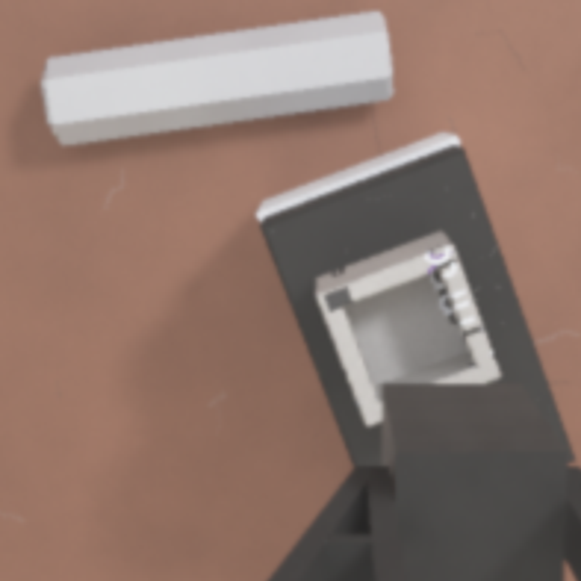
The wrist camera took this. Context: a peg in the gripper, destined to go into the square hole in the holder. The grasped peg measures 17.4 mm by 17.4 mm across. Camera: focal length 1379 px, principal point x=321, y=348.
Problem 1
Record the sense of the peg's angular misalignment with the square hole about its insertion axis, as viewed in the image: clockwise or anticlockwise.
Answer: clockwise
